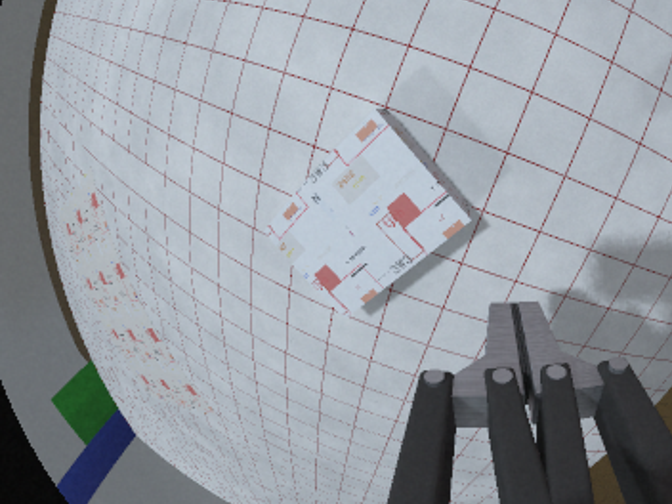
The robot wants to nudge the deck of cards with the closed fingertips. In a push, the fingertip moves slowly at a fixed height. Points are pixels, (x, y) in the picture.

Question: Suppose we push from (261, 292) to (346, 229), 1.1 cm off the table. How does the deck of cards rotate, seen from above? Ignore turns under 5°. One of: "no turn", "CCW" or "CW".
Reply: no turn

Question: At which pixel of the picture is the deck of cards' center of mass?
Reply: (360, 221)

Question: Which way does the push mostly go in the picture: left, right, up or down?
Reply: right
